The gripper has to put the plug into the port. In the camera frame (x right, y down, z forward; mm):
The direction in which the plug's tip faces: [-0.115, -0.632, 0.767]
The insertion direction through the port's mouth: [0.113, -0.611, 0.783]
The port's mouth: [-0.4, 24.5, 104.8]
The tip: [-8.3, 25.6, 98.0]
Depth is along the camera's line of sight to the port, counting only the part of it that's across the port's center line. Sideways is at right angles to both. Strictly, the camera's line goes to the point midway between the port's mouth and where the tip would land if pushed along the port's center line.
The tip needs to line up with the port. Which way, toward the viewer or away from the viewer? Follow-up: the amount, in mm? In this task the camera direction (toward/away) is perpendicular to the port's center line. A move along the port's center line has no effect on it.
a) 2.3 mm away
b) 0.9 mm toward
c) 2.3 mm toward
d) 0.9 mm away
a
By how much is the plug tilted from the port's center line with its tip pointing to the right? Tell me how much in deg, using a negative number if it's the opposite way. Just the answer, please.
-13
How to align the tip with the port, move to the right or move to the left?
Right
